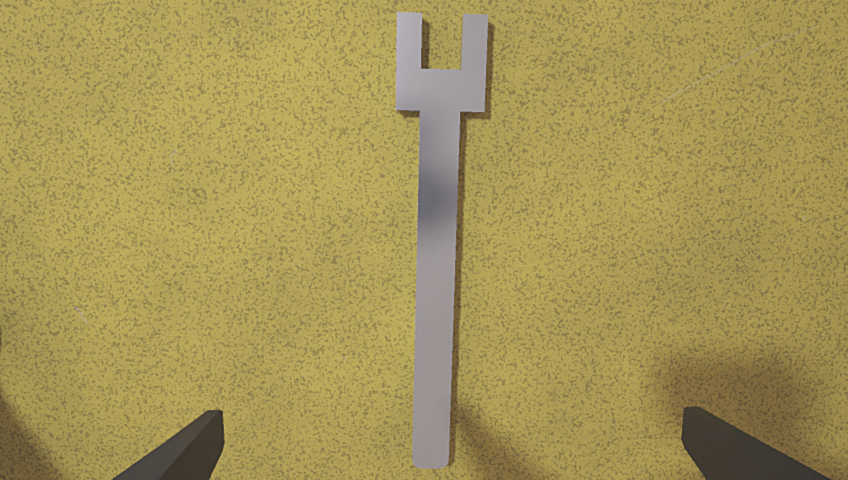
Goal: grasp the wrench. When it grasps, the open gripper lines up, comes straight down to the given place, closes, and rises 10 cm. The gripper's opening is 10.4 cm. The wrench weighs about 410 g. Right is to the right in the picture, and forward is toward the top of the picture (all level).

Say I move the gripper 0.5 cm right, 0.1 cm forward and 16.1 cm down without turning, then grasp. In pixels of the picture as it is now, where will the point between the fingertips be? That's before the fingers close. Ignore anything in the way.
[442, 263]

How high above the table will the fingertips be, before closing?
0.8 cm

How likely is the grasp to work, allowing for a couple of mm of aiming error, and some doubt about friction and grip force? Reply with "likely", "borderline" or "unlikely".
likely

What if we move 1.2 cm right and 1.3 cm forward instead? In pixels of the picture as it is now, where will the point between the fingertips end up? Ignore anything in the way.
[511, 371]

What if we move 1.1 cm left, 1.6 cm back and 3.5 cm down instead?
[406, 418]

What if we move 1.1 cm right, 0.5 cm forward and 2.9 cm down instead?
[489, 358]

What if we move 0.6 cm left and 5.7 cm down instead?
[423, 340]
